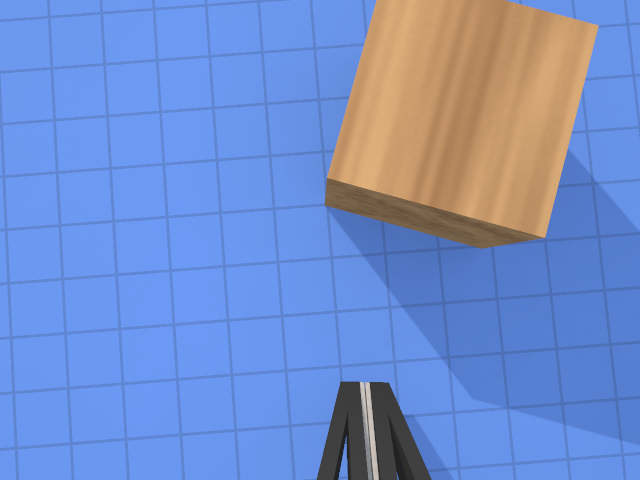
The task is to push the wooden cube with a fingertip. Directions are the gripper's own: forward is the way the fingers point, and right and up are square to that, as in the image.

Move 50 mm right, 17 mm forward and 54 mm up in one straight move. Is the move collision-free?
No

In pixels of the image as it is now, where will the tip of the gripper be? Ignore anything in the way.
(639, 114)
